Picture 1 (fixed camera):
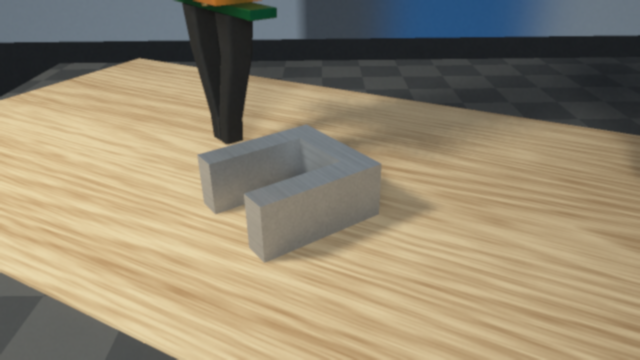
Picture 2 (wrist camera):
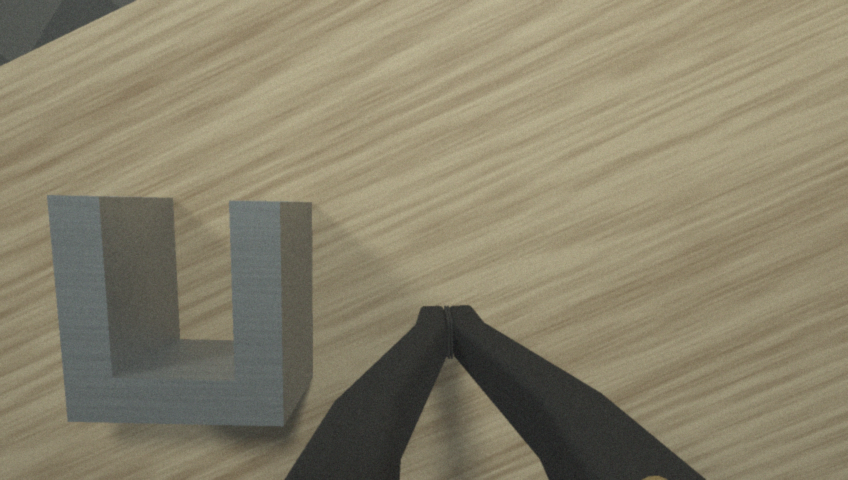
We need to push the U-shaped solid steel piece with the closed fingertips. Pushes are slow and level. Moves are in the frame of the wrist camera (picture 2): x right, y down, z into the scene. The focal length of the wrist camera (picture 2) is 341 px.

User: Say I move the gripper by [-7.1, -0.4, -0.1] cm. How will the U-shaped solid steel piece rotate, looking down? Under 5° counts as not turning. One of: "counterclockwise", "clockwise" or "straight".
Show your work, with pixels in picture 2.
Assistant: The push goes from [446, 322] to [270, 314].
In picture 2, it goes mostly left.
The center of mass is at [202, 317]. Projected to the push's height, it's at [210, 313].
The push's line passes through the center of mass.
Pushing left, through the center of mass, slides it with almost no turn.
Answer: straight

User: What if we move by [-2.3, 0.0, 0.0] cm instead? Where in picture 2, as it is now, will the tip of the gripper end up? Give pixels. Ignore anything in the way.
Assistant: [389, 322]

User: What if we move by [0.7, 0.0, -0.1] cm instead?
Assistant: [464, 323]
